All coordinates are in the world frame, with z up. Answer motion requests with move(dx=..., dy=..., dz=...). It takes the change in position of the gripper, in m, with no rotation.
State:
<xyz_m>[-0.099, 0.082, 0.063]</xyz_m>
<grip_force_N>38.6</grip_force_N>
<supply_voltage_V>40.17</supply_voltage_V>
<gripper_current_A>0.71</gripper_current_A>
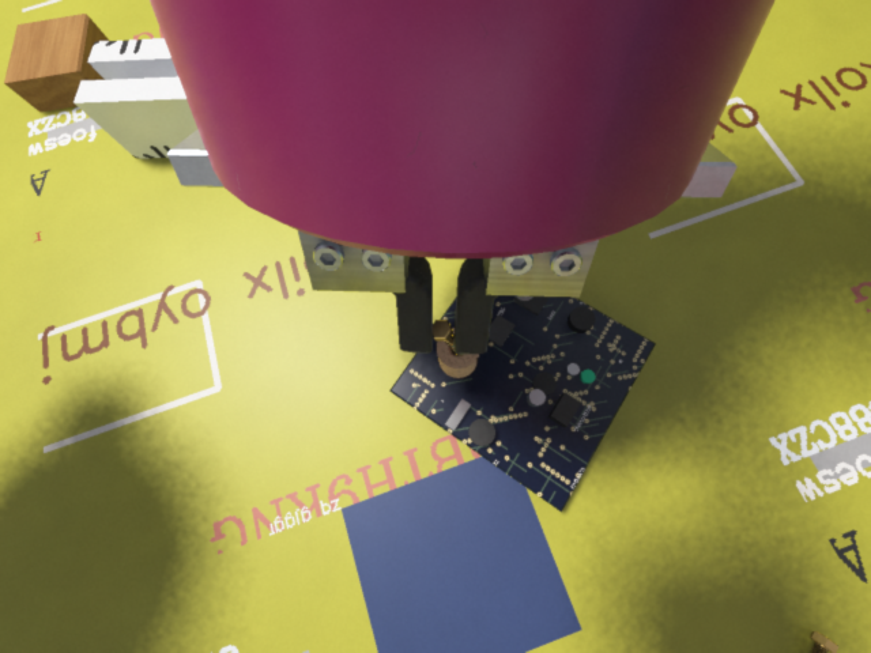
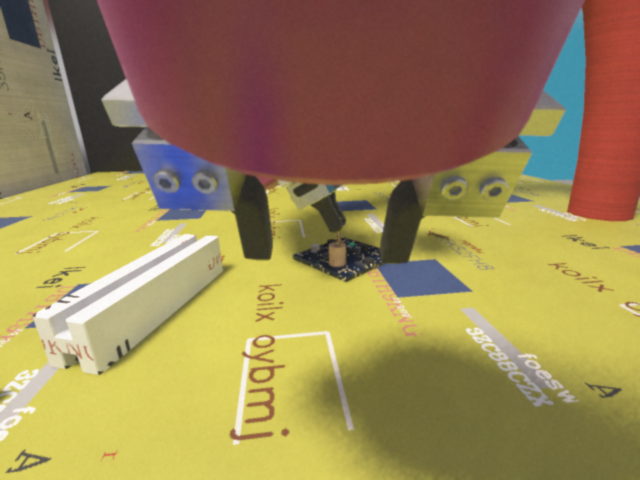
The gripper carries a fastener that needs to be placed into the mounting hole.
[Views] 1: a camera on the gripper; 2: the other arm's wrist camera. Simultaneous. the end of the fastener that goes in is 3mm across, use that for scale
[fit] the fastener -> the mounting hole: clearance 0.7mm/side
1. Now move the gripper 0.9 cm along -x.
move(dx=-0.009, dy=0.000, dz=0.000)
